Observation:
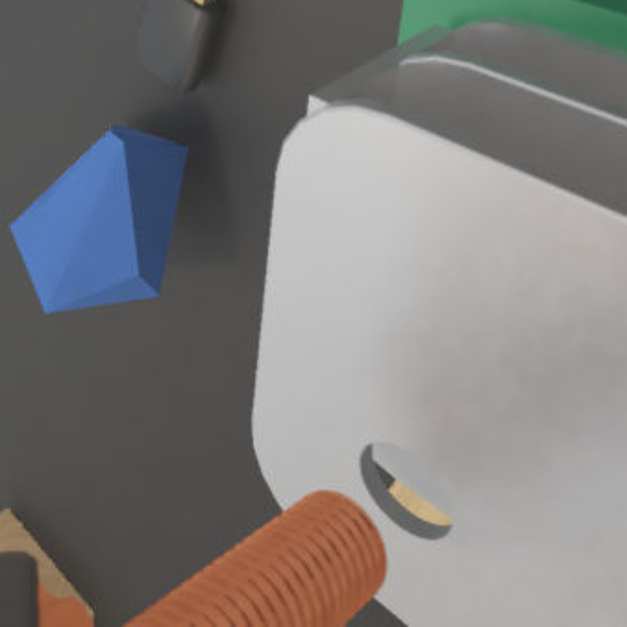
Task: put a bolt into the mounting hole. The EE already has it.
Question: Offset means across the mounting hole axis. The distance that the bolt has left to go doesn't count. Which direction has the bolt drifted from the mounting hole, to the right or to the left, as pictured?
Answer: It has drifted to the left.
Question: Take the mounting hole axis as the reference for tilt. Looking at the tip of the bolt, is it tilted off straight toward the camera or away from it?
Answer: Away
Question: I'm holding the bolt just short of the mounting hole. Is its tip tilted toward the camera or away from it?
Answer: Away from the camera.
